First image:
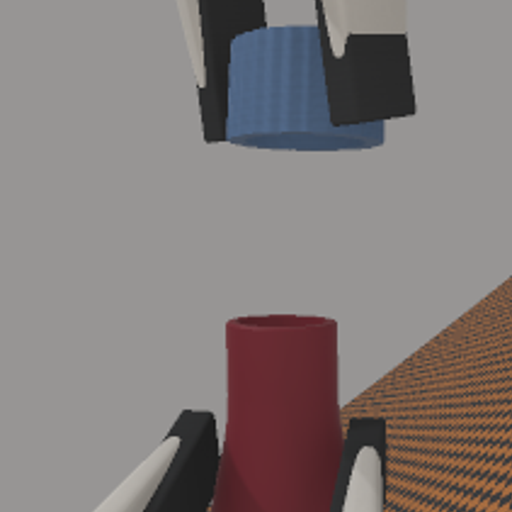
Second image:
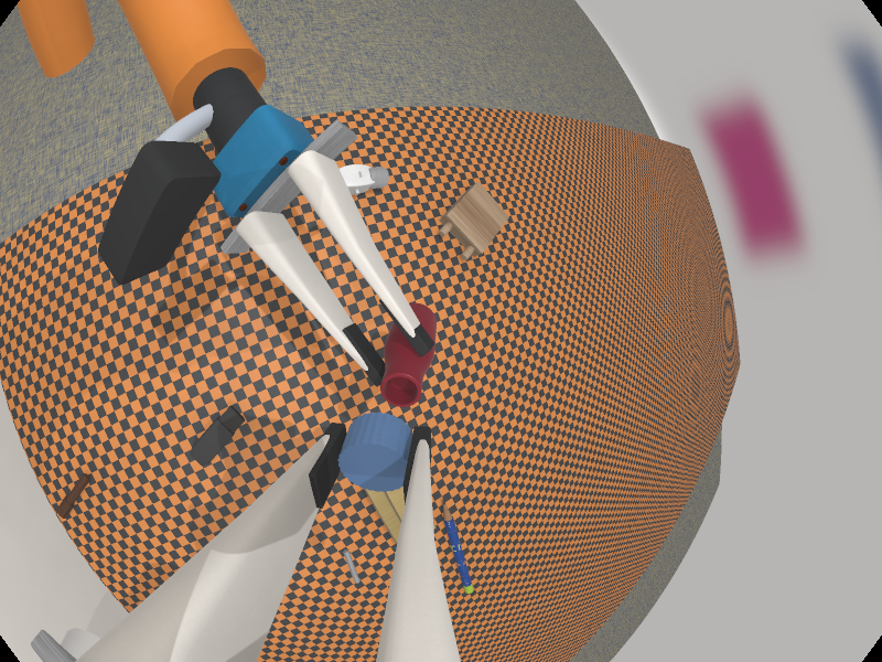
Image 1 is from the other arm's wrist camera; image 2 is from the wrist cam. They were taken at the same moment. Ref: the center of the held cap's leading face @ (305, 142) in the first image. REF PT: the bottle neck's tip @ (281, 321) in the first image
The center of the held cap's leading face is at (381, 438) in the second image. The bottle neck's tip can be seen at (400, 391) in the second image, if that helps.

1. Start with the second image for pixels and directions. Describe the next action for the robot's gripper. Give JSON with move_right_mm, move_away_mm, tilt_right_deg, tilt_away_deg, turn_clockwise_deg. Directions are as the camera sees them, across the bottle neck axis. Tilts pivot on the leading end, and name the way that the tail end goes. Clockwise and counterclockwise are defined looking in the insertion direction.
{"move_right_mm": 3.6, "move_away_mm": -2.5, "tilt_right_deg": 0, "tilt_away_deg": 0, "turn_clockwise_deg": 0}
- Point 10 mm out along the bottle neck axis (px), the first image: (281, 261)
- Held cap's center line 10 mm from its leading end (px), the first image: (307, 83)
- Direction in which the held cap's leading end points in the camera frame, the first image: [-0.01, 1.00, -0.02]
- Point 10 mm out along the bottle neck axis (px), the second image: (398, 404)
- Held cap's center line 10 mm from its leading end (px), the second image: (377, 456)
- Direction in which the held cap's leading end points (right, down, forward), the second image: [0.02, -0.42, 0.91]
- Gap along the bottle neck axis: 2.99 cm
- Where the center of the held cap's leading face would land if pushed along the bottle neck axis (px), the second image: (392, 393)
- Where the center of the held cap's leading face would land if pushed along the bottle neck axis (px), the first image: (304, 322)
